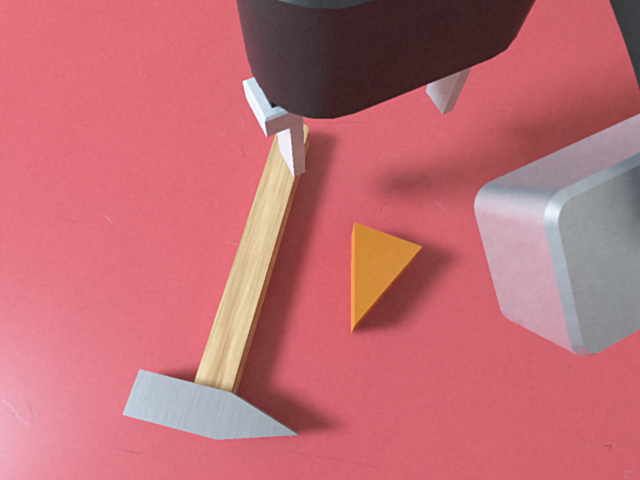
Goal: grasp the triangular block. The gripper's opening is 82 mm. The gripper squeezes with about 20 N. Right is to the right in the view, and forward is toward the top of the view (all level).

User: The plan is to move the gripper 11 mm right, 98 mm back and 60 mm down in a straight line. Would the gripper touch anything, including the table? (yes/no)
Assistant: yes
